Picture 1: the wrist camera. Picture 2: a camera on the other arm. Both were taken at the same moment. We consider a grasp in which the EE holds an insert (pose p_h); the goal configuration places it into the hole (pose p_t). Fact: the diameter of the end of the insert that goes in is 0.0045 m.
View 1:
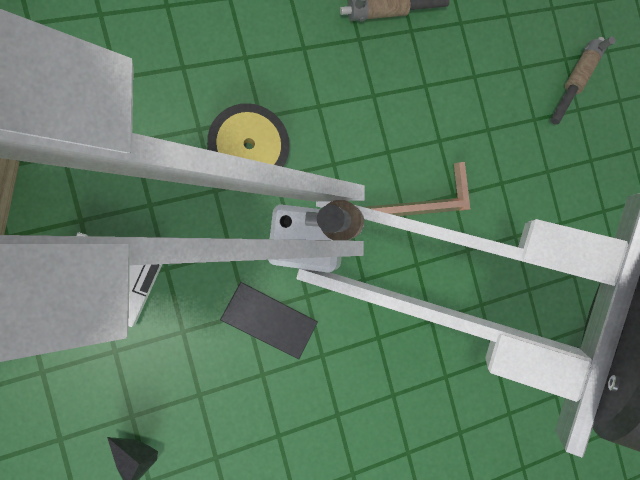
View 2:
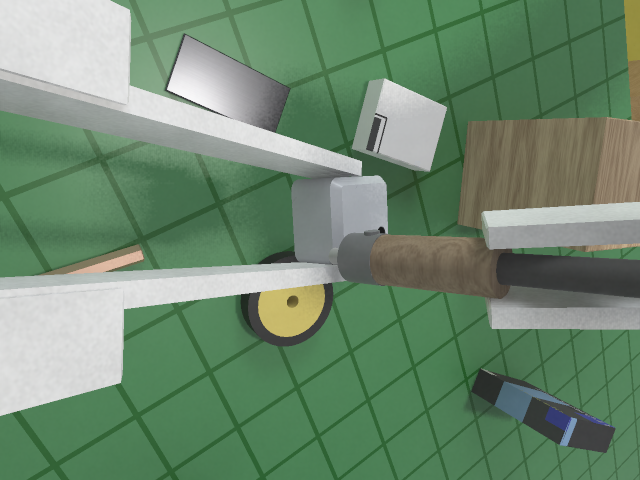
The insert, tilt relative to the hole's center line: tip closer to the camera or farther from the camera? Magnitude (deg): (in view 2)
Farther, 4 degrees

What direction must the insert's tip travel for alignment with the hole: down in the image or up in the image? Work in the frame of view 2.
Up

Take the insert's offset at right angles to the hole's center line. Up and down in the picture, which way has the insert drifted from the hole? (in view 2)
Down

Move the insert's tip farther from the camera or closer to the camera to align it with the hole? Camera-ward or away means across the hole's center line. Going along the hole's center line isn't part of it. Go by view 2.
Farther

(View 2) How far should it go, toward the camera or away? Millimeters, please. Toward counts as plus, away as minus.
-24.2 mm
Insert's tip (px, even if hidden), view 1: (348, 222)
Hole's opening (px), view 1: (285, 221)
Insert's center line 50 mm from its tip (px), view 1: (338, 220)
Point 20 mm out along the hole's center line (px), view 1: (271, 219)
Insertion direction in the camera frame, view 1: [0.18, -0.01, 0.98]
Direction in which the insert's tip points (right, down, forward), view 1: [0.11, -0.03, 0.99]
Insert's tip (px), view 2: (333, 255)
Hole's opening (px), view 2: (381, 234)
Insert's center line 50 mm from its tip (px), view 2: (527, 270)
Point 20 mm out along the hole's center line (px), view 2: (442, 236)
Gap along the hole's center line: 0.3 mm
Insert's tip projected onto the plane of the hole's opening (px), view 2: (333, 255)
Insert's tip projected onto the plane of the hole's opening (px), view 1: (348, 222)

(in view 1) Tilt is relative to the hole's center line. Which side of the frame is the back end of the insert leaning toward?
Right

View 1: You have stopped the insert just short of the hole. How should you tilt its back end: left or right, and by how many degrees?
Left, 4°
